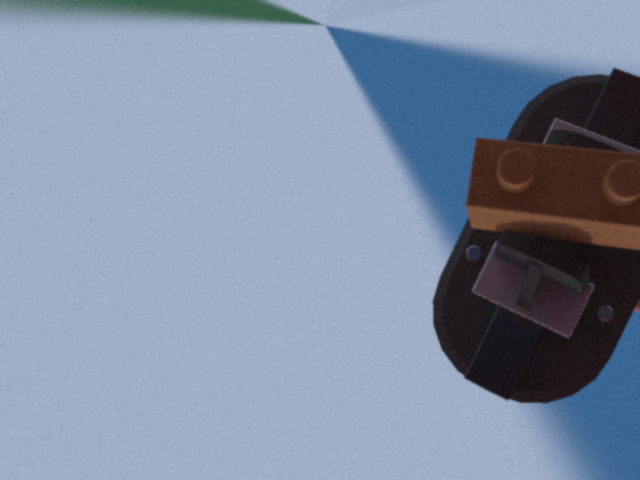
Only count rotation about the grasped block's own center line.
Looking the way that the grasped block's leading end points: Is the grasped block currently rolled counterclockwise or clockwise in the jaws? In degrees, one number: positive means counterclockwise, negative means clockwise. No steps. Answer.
-17
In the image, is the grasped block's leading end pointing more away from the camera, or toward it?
Toward
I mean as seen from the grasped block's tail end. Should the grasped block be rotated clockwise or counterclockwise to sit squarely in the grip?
Counterclockwise
